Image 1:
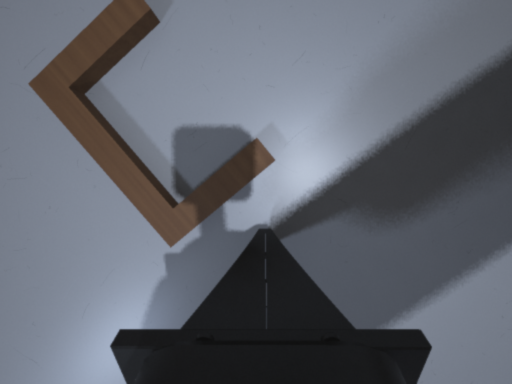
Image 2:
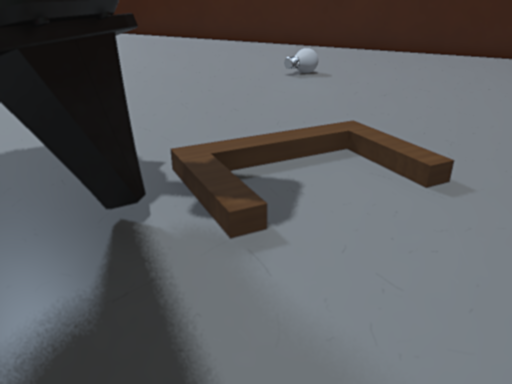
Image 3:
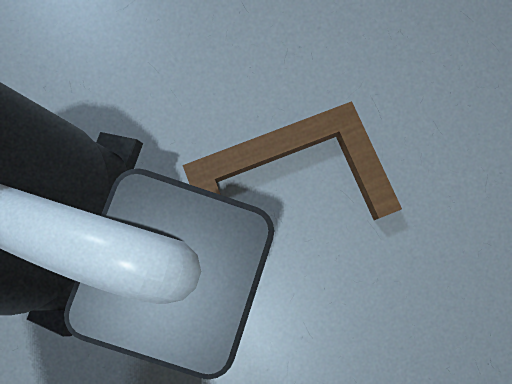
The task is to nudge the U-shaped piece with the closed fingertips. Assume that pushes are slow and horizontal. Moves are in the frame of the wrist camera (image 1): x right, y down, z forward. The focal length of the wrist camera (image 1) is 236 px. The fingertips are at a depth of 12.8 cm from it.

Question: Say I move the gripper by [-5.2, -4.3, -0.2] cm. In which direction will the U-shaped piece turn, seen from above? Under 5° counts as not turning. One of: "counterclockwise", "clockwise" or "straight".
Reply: straight
